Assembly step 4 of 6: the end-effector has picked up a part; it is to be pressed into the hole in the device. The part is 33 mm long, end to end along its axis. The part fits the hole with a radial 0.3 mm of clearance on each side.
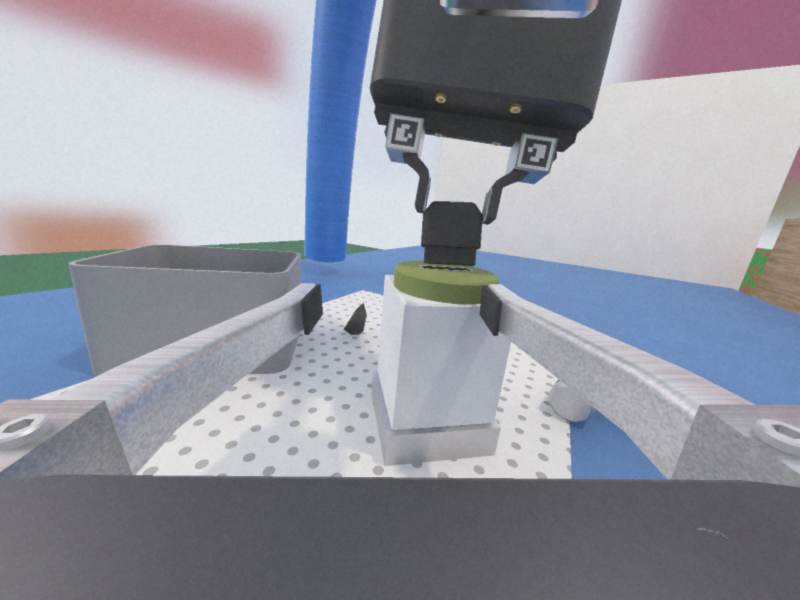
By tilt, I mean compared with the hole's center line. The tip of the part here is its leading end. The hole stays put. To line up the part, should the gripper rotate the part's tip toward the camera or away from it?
Rotate the tip 15° away from the camera.
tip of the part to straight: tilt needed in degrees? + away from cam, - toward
+15°
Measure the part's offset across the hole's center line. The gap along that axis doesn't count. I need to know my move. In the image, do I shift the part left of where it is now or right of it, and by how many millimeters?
Left of it, 1.2 mm
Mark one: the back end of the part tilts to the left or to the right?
left
